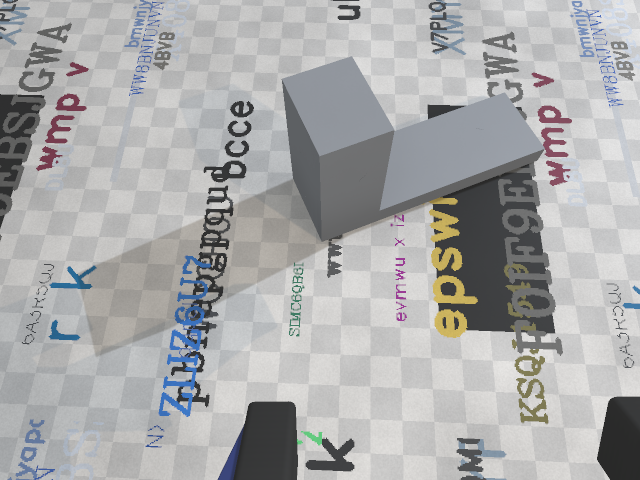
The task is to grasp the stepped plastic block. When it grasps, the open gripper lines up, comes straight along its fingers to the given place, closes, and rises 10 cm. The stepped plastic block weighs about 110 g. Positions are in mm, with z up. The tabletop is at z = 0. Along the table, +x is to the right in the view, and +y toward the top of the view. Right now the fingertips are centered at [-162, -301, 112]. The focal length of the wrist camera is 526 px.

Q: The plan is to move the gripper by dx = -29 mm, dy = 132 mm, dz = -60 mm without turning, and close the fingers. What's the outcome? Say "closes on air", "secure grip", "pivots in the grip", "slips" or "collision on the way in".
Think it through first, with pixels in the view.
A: Open fingertips: [240, 111] and [391, 108]
Their height above the table: 52 mm
Way in: clear.
The fingers overlap it by 35 mm from their tips.
Width at the pads: 38 mm
Once gripped, the pads press on it head-on.
Weight: about 110 g
Center of mass: [372, 156]
The pads can hold that.
Answer: secure grip

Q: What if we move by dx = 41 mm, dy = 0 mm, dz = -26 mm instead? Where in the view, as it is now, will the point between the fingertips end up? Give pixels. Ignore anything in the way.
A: [590, 441]

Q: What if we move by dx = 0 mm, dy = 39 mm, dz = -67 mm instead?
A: [398, 332]

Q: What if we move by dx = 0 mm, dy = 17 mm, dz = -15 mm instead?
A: [428, 363]

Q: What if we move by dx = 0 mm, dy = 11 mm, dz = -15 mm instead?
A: [431, 387]
